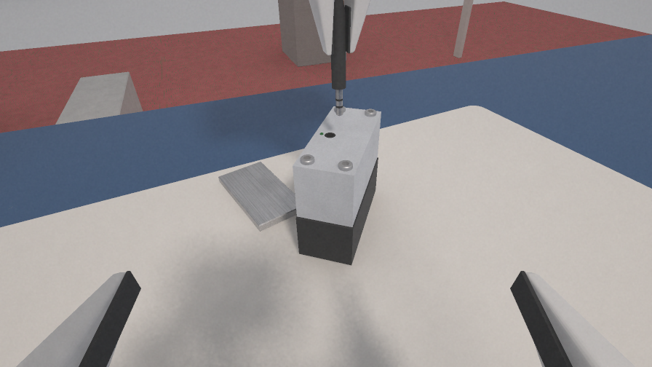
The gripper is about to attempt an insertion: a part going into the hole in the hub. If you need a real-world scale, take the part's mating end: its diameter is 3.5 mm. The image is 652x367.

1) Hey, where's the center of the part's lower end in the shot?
(339, 114)

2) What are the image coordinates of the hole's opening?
(330, 135)

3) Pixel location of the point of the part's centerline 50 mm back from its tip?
(337, 2)

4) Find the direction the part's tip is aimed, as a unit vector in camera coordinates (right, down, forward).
[0.04, 0.82, 0.57]

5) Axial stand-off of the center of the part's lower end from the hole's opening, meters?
0.0143 m

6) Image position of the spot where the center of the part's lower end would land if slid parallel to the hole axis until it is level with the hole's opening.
(339, 140)

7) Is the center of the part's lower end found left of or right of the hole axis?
right

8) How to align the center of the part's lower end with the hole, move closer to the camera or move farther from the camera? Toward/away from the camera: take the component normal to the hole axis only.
farther

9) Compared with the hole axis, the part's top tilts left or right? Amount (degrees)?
left, 1°

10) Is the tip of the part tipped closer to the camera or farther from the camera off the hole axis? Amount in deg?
closer, 2°
